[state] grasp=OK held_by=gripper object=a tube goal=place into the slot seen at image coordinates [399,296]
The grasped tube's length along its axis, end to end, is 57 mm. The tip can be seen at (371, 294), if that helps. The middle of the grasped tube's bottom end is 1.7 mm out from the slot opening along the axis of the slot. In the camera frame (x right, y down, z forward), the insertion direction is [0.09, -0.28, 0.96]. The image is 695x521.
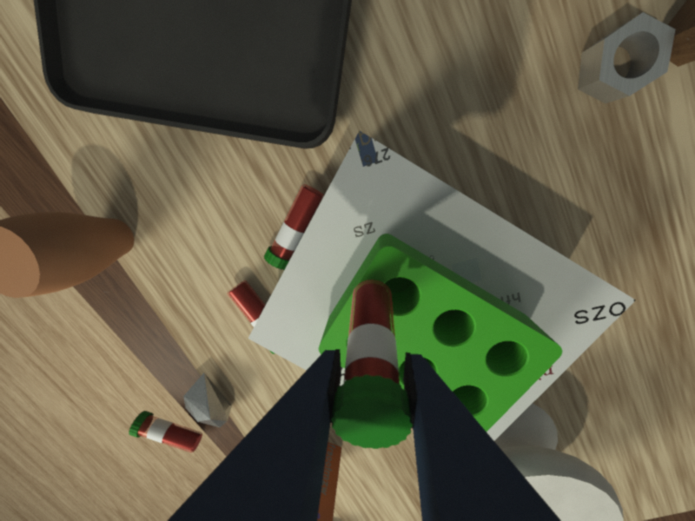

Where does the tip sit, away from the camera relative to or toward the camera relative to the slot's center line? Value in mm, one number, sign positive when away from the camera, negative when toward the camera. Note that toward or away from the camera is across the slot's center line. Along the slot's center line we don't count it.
-2.6
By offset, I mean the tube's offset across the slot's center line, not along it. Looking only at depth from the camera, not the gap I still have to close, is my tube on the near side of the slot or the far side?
It's on the near side.
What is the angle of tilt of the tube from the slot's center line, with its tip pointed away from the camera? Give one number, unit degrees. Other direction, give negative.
-12
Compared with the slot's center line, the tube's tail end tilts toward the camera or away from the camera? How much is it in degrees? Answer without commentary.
12 deg away
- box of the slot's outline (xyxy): [379, 277, 420, 314]
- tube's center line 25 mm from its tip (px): (371, 336)
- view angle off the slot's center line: 24 deg
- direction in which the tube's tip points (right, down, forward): [0.08, -0.48, 0.87]
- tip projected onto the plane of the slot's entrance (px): (372, 293)
